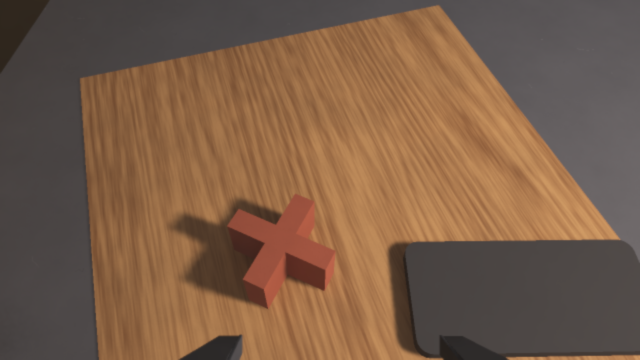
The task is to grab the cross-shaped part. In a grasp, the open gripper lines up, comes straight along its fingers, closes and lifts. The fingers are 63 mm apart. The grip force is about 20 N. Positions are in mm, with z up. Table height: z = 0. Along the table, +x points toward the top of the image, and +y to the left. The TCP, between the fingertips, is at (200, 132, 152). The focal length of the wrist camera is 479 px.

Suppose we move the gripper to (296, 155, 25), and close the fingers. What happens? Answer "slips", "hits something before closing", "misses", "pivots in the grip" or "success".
success
